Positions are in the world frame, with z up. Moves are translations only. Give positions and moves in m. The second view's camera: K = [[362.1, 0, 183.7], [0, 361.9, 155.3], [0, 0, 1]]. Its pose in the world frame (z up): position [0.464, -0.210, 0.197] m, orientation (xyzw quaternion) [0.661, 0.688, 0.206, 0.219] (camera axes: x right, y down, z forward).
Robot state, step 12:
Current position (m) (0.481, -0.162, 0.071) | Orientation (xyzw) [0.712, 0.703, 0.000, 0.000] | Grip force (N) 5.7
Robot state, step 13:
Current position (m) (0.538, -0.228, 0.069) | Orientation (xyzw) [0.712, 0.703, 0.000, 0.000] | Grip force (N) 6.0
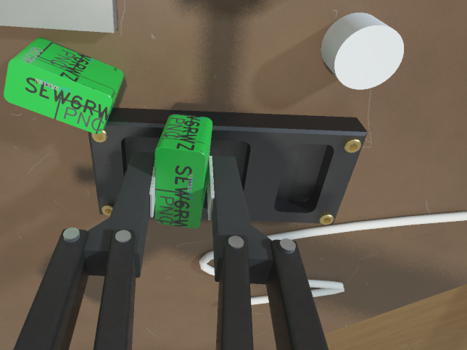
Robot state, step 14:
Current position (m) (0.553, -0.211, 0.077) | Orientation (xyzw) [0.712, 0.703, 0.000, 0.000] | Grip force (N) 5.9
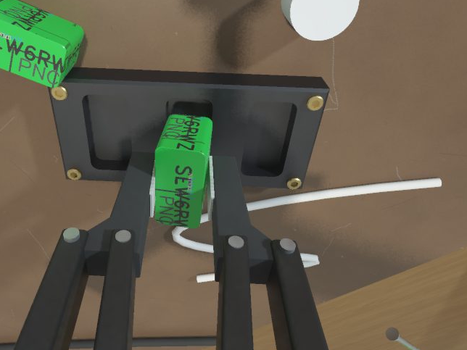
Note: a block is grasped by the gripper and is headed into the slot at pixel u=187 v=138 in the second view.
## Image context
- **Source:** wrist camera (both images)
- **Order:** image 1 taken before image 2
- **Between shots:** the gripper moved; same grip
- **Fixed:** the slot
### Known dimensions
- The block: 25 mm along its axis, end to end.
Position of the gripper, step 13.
(0.538, -0.228, 0.069)

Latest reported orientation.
[0.712, 0.703, 0.000, 0.000]

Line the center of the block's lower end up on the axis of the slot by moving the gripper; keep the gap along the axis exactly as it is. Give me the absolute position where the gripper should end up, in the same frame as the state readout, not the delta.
(0.552, -0.211, 0.077)
